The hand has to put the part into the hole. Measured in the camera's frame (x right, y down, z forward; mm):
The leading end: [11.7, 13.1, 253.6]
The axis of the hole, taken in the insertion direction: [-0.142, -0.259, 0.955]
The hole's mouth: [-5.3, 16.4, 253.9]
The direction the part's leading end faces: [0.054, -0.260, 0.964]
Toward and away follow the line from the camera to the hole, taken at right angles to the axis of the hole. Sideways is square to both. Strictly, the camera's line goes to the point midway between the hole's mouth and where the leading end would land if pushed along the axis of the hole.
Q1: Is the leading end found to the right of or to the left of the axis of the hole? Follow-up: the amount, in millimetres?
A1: right, 16.7 mm
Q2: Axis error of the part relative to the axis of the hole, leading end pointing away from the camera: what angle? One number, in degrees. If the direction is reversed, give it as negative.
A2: 5
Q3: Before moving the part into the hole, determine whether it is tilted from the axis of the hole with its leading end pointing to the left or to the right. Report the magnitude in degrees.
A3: right, 10°
